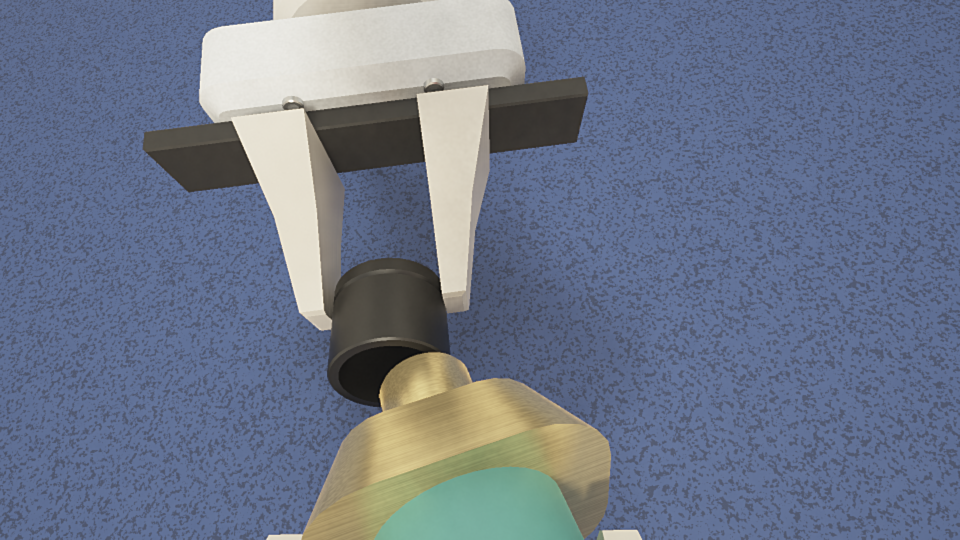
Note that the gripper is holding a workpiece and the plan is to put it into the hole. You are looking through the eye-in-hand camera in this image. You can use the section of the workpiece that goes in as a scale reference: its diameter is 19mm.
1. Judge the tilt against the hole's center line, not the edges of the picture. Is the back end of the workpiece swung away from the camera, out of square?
No
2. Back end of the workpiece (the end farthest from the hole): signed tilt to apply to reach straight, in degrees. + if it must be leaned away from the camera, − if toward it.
10.9°
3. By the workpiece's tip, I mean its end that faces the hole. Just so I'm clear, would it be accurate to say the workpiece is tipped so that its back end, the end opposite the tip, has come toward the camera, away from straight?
Yes
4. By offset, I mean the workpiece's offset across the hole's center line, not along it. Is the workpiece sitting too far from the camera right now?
No
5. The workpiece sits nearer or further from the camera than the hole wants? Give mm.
Nearer, 0.9 mm.
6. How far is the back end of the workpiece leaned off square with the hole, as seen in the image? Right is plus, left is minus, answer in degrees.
10.4°
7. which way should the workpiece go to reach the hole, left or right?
left
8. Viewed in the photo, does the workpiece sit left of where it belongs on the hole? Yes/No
No
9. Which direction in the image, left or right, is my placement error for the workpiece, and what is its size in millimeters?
Right, 7.0 mm
